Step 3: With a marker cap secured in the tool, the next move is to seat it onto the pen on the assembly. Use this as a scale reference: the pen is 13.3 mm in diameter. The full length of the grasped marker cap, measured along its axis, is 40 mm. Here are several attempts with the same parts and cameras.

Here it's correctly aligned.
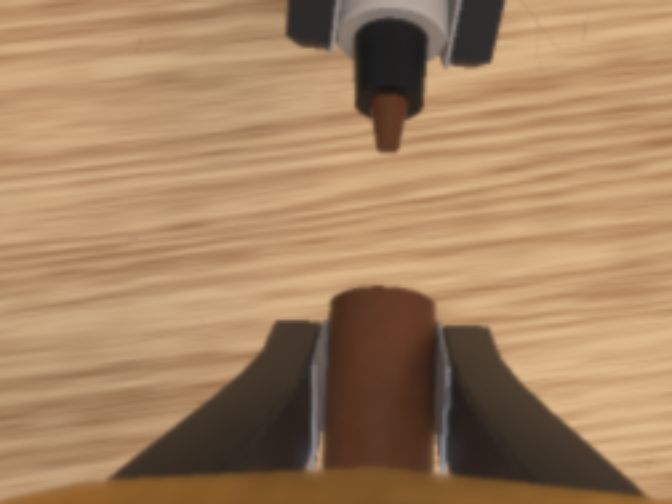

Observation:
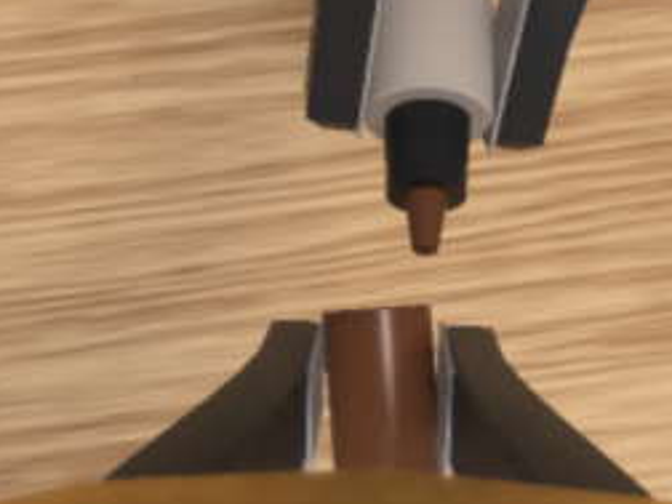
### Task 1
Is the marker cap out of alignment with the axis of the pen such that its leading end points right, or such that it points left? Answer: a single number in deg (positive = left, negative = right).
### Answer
6
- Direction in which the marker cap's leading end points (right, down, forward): [-0.07, -1.00, -0.04]

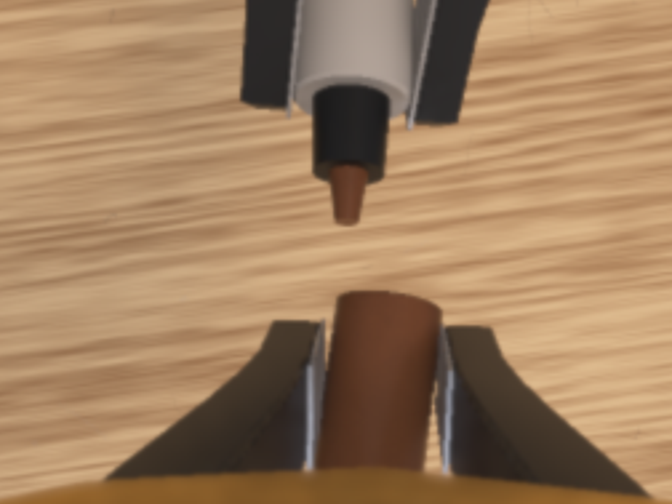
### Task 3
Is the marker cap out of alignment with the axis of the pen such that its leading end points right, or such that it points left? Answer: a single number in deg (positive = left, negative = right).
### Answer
-5
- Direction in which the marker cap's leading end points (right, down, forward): [0.13, -0.97, 0.20]

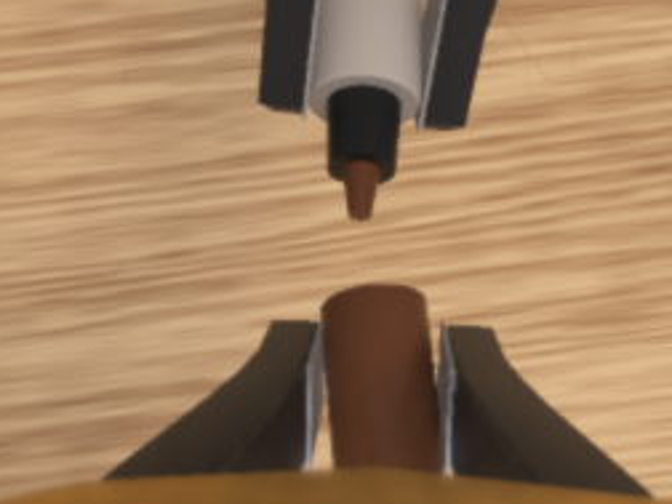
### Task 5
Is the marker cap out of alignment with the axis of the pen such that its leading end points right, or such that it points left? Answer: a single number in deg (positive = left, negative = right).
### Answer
7
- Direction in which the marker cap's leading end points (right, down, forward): [-0.09, -0.94, 0.33]
